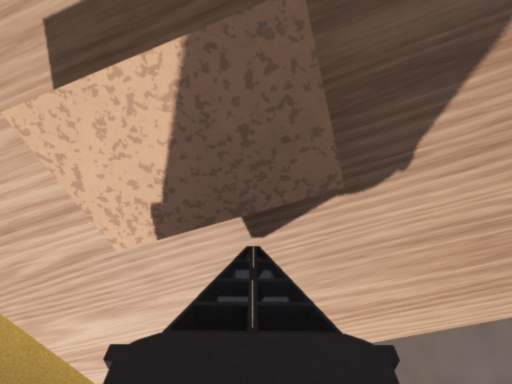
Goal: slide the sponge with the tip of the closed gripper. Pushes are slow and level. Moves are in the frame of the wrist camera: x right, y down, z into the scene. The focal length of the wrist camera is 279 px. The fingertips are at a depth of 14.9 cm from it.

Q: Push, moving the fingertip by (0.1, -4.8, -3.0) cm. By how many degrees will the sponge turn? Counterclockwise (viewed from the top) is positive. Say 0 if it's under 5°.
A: 16
